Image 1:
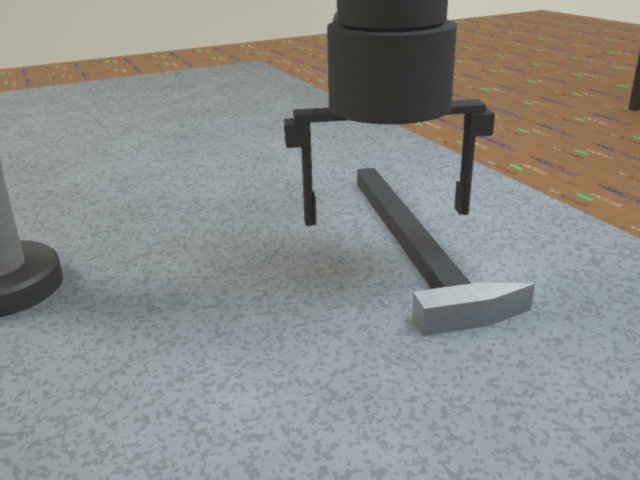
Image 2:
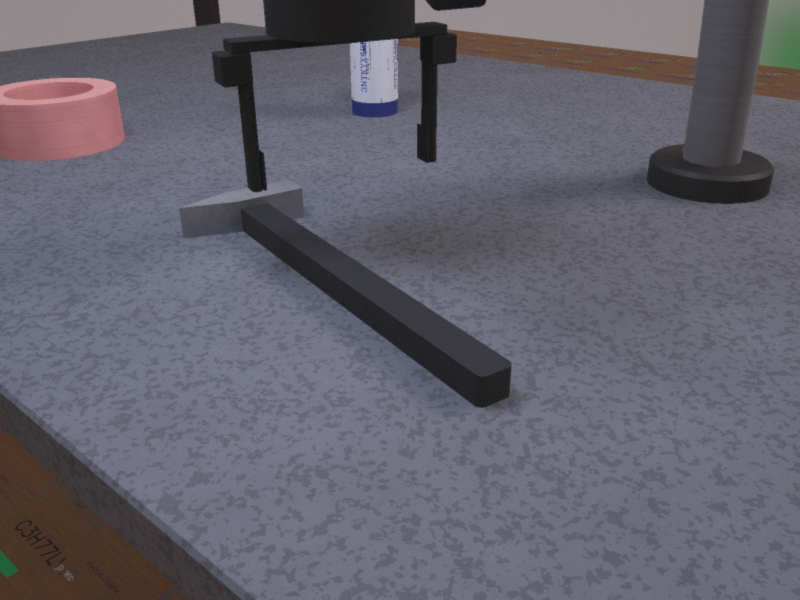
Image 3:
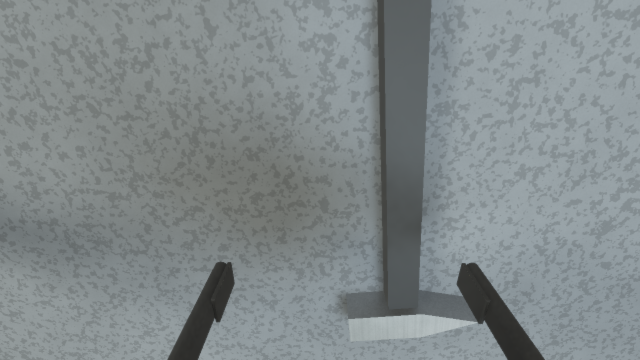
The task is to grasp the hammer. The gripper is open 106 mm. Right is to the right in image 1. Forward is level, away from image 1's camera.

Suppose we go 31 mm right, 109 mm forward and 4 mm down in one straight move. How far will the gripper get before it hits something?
All the way
